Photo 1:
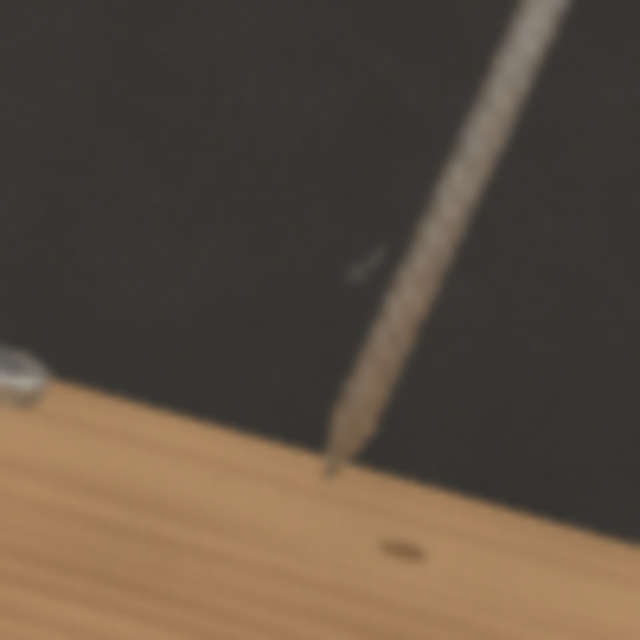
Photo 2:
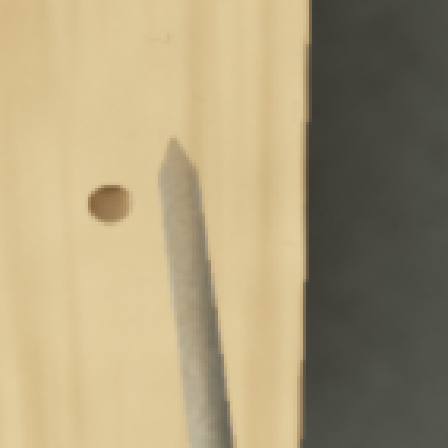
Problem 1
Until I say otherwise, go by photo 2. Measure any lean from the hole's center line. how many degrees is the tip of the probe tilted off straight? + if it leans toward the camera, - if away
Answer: +8°

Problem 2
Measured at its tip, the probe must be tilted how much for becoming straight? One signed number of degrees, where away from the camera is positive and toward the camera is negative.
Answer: +8°

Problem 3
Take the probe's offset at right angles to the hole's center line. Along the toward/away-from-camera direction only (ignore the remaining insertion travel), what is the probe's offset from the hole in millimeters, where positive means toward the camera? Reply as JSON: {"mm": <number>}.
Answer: {"mm": 5.4}

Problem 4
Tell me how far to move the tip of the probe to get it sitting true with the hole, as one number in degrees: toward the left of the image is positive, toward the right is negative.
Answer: 2°

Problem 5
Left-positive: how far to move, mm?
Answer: 5.2 mm

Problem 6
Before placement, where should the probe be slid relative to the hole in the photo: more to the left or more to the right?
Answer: It should be slid more to the left.

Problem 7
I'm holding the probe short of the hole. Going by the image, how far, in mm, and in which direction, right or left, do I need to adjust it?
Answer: 5.2 mm, left
